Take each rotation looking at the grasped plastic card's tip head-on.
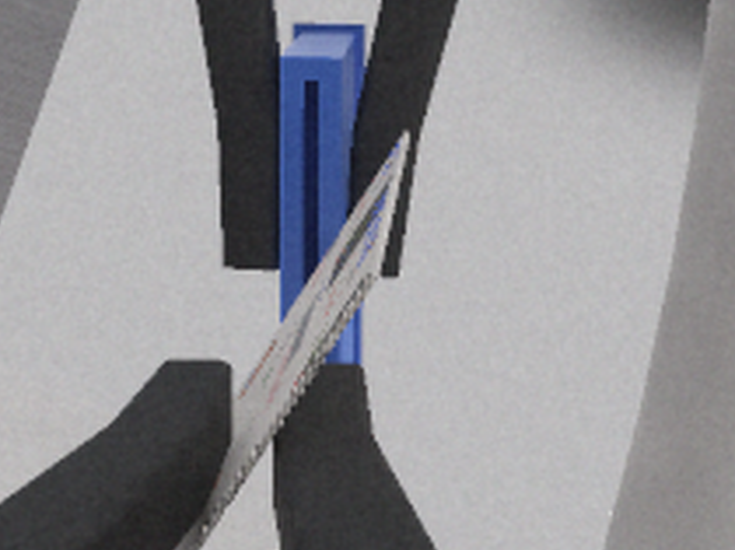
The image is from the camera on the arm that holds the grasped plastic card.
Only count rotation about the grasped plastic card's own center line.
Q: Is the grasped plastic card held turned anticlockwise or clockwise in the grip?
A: anticlockwise
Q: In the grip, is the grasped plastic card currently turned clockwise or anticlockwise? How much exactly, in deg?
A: anticlockwise, 32°
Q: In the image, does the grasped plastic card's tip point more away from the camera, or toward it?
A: away
